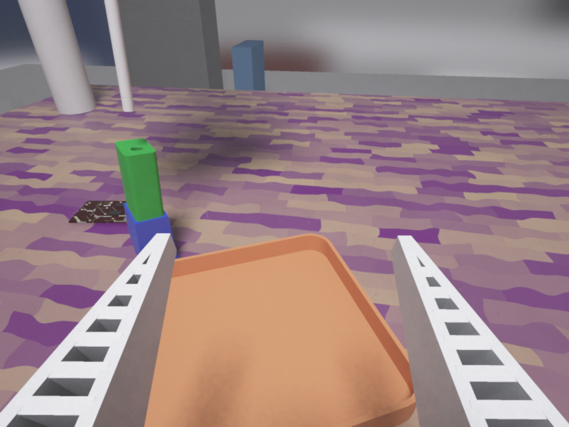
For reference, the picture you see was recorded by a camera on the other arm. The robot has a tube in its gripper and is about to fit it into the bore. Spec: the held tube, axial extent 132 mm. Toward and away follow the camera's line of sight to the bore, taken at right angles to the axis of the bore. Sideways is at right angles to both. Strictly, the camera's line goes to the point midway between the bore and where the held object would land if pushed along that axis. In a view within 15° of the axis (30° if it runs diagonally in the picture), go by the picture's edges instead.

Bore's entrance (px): [136, 148]
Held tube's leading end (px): [129, 110]
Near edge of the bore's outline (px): [137, 150]
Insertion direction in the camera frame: [-0.06, 0.86, 0.51]
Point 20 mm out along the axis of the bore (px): [131, 116]
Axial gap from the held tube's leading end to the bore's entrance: 23.4 mm
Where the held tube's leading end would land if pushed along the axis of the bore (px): [135, 148]
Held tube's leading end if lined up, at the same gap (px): [130, 110]
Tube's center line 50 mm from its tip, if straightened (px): [112, 11]

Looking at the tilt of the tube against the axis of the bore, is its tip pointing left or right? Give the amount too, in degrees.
0°
